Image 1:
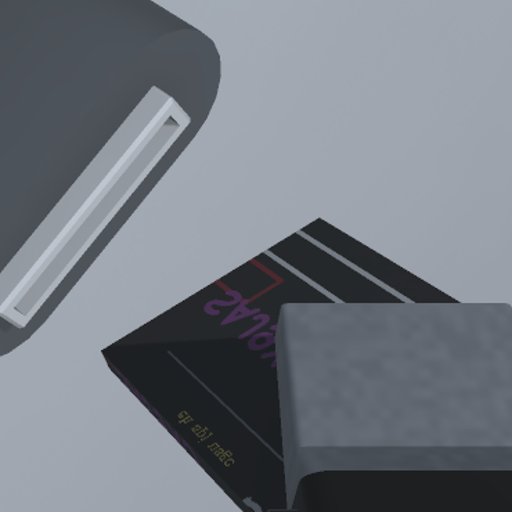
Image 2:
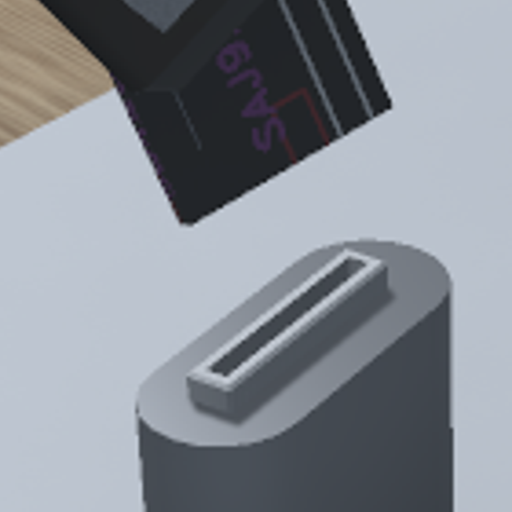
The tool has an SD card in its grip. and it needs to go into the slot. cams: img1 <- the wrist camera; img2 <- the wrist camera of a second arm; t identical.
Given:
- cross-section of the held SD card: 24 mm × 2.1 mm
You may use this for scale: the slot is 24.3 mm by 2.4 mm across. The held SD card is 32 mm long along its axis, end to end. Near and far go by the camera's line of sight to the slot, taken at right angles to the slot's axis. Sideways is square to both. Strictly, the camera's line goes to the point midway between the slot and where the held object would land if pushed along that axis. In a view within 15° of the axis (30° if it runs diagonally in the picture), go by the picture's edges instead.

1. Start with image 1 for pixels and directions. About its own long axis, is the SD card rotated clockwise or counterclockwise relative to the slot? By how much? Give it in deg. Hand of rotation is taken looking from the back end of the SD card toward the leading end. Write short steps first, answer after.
Across its leading end, its midline runs from (104, 358) to (321, 225)
Matched to the slot, that would run from (131, 392) to (298, 190)
So it's rolled about 22° clockwise
Answer: 22 degrees clockwise
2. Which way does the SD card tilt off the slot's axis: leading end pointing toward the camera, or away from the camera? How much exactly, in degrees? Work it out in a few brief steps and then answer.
If it were straight, the SD card would be seen about 61° from end-on
It's seen about 35° from end-on
Its back end leans 61 - 35 = 26° toward the camera, so its leading end points away from the camera
Answer: 26 degrees away
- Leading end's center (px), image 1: (215, 290)
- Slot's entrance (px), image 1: (97, 215)
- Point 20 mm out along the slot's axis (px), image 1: (241, 328)
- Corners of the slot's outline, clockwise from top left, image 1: (170, 115), (179, 125), (25, 316), (13, 308)
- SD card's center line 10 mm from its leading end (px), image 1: (268, 333)
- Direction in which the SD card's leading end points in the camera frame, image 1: [-0.39, -0.26, 0.88]
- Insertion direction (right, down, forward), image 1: [-0.65, -0.47, 0.59]
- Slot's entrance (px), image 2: (289, 315)
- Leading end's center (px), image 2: (288, 166)
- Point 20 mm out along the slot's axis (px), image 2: (280, 131)
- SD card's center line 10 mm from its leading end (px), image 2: (244, 70)
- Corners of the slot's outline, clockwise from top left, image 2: (205, 369), (349, 256), (369, 263), (226, 377)
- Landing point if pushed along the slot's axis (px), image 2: (294, 308)
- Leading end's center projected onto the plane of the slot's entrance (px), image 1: (104, 204)
